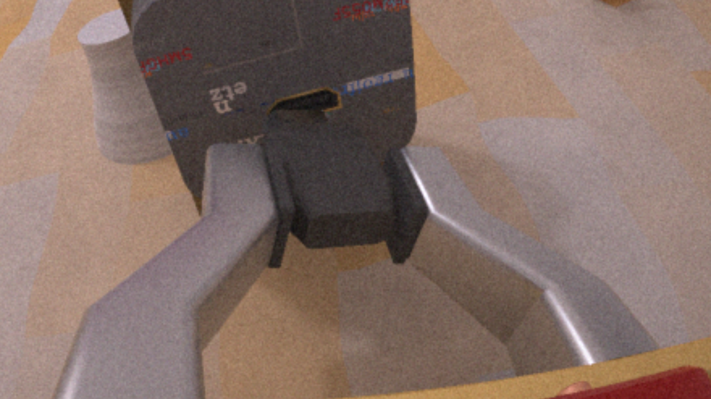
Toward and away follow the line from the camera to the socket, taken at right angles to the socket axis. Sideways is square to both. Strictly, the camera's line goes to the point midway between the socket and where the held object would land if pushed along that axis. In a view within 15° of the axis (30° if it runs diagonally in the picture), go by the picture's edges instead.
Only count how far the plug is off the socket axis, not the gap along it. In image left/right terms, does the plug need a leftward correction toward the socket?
No
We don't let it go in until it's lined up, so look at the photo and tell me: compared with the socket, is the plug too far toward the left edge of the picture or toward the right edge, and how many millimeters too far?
Toward the left edge, 2 mm
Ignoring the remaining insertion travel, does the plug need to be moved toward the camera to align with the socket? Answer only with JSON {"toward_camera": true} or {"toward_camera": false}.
{"toward_camera": true}
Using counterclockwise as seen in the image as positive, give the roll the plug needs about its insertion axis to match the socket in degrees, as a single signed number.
18
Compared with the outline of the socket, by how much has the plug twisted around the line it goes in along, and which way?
Clockwise, 18°.
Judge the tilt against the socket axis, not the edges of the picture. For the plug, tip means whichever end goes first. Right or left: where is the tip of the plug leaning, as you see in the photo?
left
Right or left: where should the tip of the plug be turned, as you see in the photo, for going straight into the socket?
right
